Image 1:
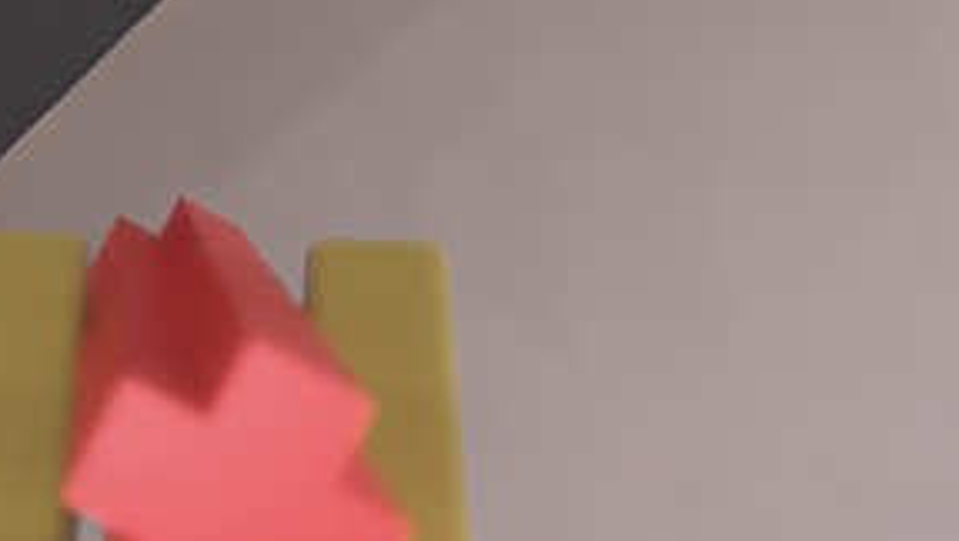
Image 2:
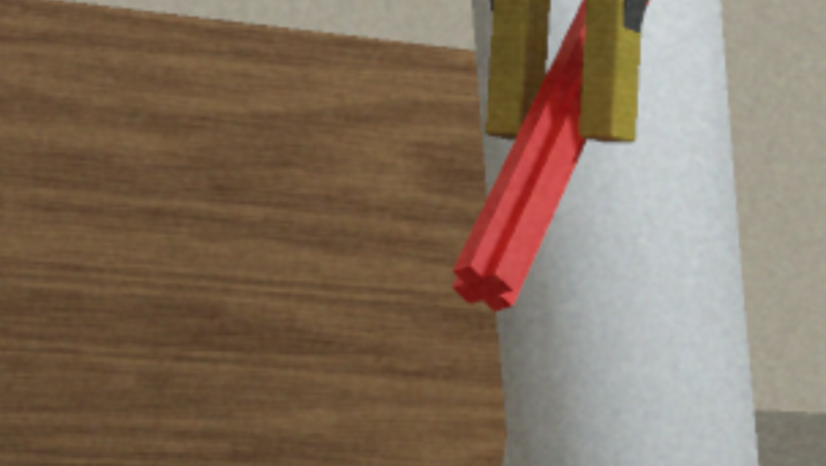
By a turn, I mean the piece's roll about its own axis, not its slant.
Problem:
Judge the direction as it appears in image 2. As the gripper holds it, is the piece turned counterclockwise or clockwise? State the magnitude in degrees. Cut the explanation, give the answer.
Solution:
counterclockwise, 26°
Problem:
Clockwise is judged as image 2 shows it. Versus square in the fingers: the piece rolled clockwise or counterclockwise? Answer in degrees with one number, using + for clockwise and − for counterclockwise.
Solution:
-26
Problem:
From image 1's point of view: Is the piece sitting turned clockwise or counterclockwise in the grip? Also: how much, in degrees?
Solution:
clockwise, 26°
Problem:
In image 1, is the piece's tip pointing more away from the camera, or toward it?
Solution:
away
